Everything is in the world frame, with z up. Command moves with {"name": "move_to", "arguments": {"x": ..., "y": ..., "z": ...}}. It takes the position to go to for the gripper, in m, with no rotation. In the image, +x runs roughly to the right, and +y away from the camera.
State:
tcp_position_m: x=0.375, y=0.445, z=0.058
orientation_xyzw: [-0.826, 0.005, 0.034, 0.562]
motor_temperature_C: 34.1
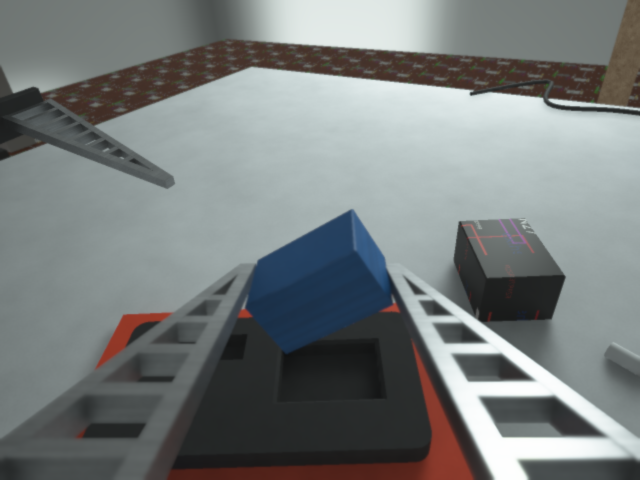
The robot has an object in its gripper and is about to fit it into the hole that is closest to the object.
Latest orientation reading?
[-0.826, 0.005, 0.034, 0.562]

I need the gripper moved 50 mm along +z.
{"name": "move_to", "arguments": {"x": 0.375, "y": 0.445, "z": 0.108}}
